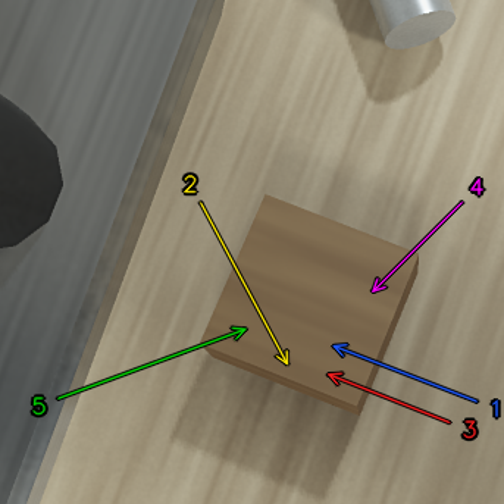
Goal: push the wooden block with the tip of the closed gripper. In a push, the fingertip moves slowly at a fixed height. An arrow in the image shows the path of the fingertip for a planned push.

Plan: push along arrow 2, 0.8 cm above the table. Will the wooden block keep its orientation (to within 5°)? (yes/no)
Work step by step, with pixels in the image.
The push goes from (200, 202) to (287, 363).
In the image, it goes mostly down.
The center of mass is at (313, 306).
The push's line passes left of the center of mass.
Pushing down, left of the center of mass, turns it counterclockwise.
Answer: no
